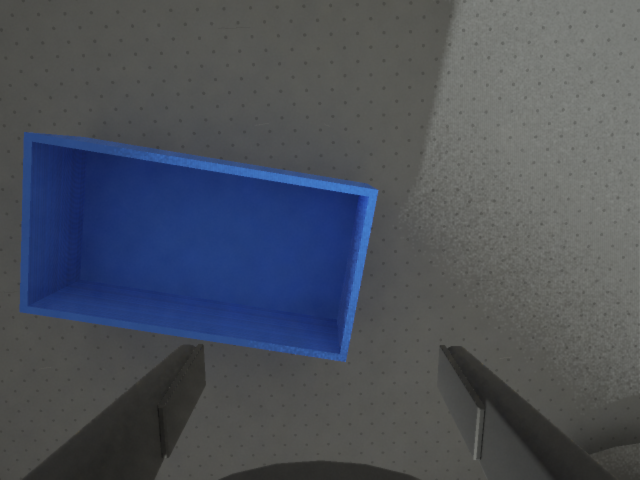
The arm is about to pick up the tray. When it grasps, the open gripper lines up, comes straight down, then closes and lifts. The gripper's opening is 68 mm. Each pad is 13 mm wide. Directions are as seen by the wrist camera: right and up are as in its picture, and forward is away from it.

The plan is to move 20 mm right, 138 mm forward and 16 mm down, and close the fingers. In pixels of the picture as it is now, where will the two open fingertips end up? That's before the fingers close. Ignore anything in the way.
(298, 323) and (407, 324)

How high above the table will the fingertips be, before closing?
17 mm

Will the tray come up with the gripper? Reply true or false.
false
